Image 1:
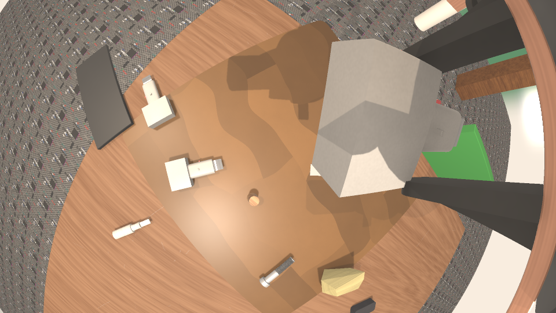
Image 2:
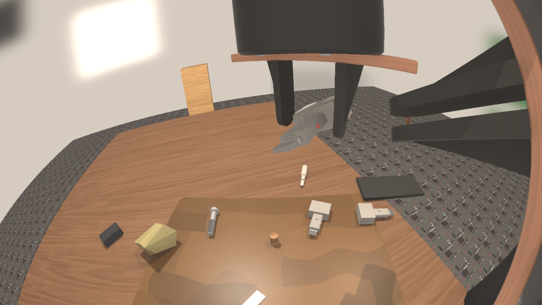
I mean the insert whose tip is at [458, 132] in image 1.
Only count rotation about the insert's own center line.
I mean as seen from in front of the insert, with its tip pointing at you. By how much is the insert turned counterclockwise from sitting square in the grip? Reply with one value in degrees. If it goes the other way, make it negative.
26
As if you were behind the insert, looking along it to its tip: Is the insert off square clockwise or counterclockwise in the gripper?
clockwise
